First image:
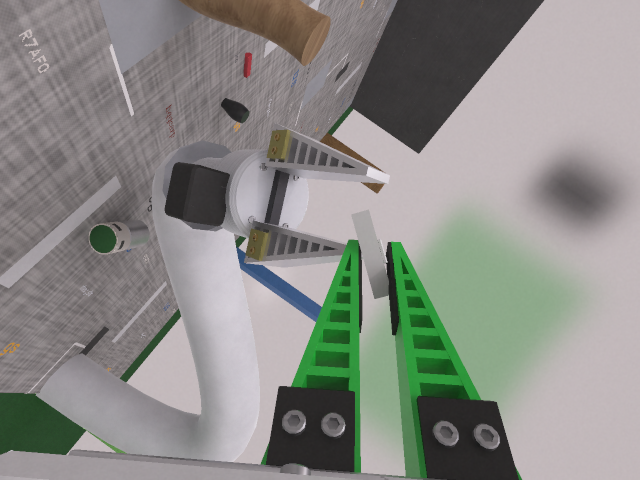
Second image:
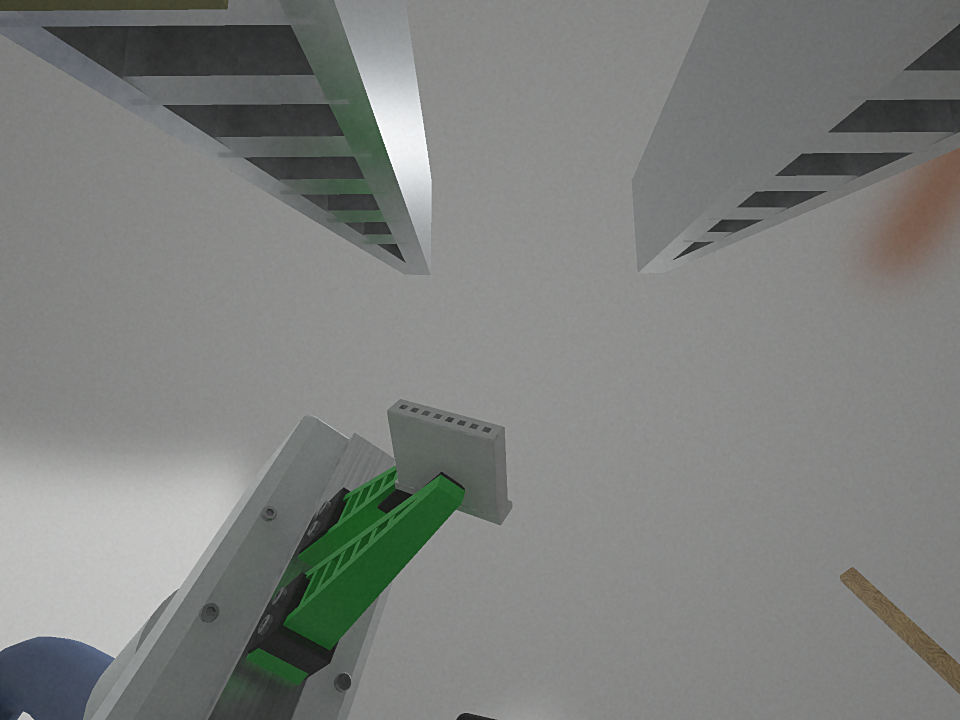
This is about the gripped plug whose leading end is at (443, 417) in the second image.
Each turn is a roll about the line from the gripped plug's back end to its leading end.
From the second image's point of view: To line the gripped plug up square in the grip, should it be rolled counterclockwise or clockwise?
Counterclockwise
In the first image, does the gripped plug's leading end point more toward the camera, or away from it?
Away
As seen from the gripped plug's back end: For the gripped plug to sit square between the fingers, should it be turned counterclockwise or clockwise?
Clockwise
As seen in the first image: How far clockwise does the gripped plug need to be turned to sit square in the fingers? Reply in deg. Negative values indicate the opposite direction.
18
